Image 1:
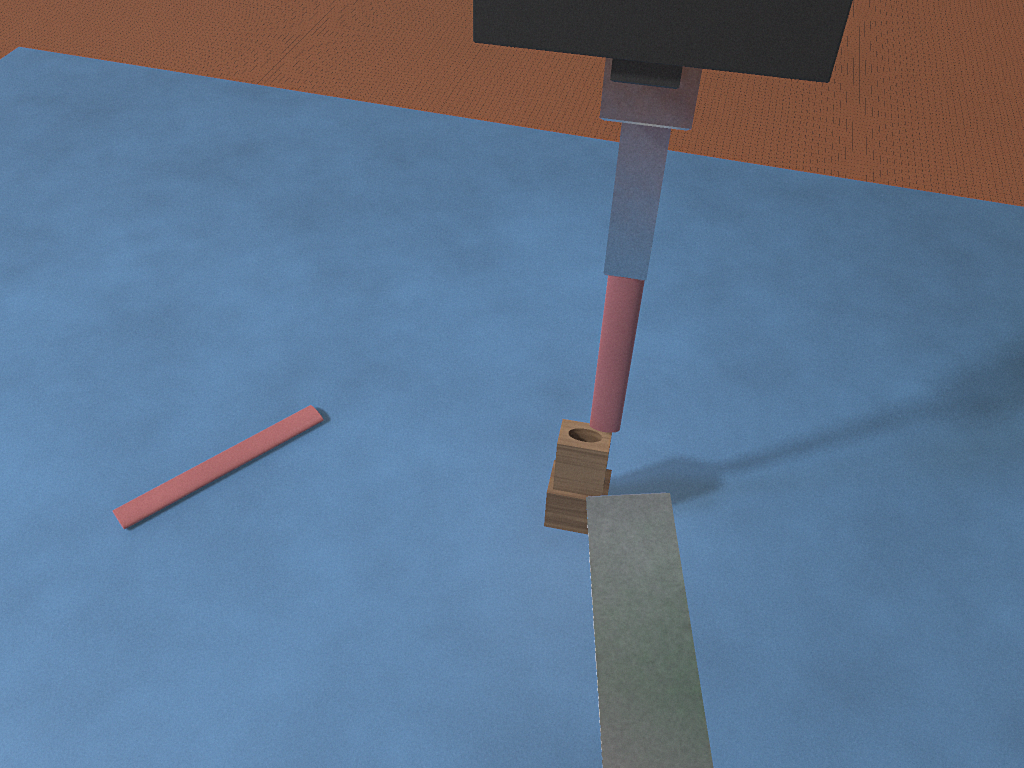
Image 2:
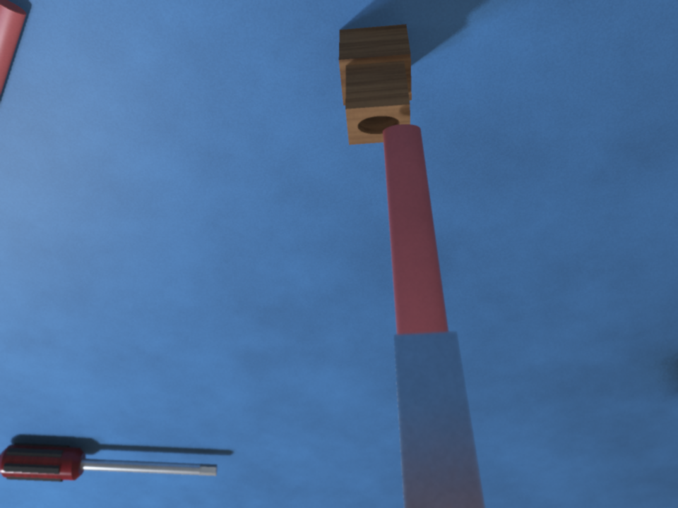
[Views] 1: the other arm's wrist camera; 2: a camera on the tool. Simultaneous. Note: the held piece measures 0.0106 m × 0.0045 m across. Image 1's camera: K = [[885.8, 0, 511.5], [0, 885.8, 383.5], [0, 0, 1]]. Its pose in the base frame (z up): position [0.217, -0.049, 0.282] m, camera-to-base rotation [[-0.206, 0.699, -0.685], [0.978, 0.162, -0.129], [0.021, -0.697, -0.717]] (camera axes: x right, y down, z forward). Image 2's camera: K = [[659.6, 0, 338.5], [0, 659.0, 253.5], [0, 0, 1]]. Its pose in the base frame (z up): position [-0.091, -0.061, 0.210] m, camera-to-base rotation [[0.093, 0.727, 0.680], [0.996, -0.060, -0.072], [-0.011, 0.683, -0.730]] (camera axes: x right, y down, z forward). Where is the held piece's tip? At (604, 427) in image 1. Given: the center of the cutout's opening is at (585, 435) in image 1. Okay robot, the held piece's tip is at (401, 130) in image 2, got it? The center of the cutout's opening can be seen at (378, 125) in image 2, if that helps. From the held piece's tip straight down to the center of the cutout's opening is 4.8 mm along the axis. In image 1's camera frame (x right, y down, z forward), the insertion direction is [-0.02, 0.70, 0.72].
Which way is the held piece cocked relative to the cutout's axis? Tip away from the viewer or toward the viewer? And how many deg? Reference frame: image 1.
Away, 3°

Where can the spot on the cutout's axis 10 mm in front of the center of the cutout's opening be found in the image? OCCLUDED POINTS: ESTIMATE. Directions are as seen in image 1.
(587, 416)

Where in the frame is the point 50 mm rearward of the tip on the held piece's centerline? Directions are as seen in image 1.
(619, 325)

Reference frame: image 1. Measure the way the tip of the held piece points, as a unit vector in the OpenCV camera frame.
[-0.01, 0.65, 0.76]

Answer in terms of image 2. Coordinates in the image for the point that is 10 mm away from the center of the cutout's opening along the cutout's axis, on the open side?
(379, 144)

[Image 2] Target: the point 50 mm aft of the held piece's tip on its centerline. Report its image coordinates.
(415, 262)

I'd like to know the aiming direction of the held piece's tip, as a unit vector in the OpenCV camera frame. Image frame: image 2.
[0.00, -0.73, 0.69]

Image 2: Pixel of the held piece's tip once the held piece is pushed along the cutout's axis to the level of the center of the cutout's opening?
(400, 121)

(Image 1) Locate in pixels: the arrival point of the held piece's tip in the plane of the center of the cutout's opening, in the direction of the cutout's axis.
(603, 436)

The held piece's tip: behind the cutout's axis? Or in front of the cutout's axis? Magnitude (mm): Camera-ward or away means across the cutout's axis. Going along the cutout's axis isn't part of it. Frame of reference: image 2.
In front, 0.6 mm

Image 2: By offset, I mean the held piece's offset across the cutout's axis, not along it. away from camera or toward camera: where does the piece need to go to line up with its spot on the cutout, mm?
away from camera, 0.6 mm
